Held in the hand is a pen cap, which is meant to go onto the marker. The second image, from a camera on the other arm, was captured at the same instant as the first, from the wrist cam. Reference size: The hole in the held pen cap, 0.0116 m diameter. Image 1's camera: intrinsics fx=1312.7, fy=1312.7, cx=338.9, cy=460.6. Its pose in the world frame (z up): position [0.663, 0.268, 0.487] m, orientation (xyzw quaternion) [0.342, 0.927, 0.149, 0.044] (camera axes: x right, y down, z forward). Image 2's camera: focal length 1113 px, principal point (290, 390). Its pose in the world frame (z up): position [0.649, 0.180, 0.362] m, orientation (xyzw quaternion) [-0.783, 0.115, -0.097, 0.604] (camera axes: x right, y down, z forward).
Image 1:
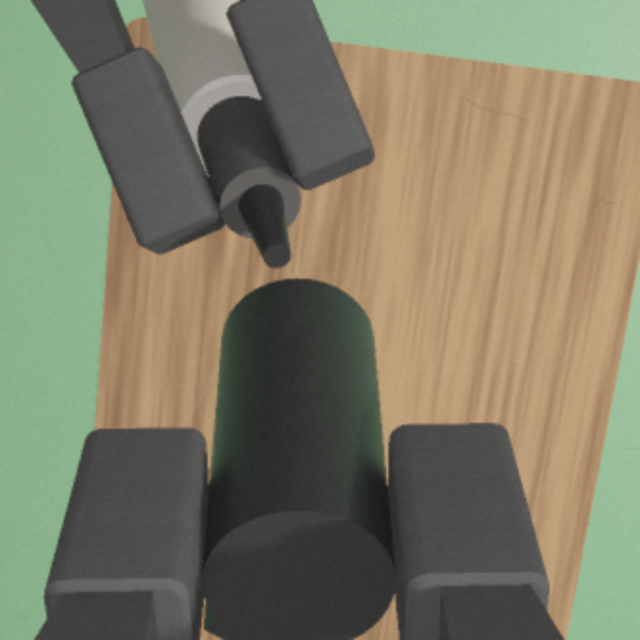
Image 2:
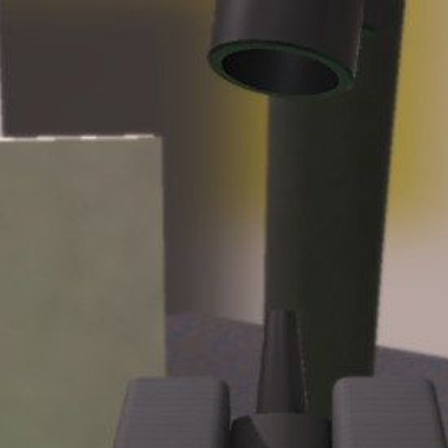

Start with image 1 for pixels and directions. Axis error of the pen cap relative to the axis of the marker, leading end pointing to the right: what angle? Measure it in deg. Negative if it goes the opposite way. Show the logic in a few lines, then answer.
Leading end at (298, 343)
30 mm back along its center line: (299, 557)
If it were straight, that would be at (369, 574)
The difference has a component of 61.2 px to the left
At about 12.89 px/mm, that's 61.2 / 12.89 = 4.7 mm
Its rear end leans asin(4.7 / 30) = 9° that way, so its leading end points to the right
=> +9
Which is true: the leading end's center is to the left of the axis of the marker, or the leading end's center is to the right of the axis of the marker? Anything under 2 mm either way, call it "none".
none
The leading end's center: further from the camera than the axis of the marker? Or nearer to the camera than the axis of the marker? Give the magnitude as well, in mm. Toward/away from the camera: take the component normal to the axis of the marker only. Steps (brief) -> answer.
Image 1: leading end at (298, 343), marker at (277, 256)
Image 2: leading end at (280, 73), marker at (281, 314)
Let g be the gap along the axis, d the offset away from image 1's camera, and s the offset to the right in image 1
s ≈ -0.6 mm
In image 1 it looks 8.3 mm out along the axis: 0.58 g + 0.82 d = 8.3
In image 2 it looks 23.5 mm out along the axis: 0.96 g - 0.29 d - 0.04 s = 23.5
Solving: g = 22.7 mm, d = -5.9 mm
=> Nearer, 5.9 mm
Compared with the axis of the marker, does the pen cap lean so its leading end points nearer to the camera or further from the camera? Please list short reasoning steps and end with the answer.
Leading end at (298, 343)
30 mm back along its center line: (299, 557)
If it were straight, that would be at (369, 574)
The difference has a component of 31.8 px nearer to the camera
At about 8.51 px/mm, that's 31.8 / 8.51 = 3.7 mm
Its rear end leans asin(3.7 / 30) = 7° that way, so its leading end points further from the camera
=> Further
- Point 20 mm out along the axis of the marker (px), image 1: (312, 368)
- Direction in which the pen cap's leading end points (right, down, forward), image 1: [-0.03, -0.62, 0.79]
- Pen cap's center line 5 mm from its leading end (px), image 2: (287, 24)
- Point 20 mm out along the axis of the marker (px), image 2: (281, 126)
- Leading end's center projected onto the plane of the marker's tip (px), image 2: (279, 295)
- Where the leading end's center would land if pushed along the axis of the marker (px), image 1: (258, 214)
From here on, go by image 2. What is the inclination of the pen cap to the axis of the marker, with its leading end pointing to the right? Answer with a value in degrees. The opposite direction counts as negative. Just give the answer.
-8
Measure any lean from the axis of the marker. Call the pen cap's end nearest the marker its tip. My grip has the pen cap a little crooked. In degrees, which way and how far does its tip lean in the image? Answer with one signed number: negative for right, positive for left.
8°
